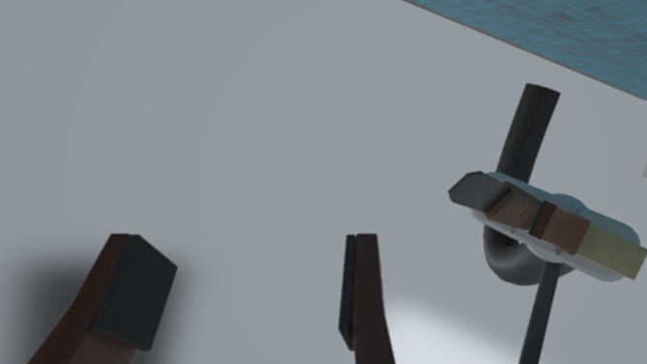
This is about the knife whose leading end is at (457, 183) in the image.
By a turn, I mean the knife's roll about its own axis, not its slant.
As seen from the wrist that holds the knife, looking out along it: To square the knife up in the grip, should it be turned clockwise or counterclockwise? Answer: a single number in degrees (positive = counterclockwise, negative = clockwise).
-24.7
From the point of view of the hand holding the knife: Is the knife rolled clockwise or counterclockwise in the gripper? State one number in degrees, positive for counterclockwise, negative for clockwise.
24.7
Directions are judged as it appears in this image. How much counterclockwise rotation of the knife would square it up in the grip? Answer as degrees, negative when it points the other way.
24.7
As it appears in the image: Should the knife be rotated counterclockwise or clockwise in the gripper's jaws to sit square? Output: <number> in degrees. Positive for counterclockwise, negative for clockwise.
24.7
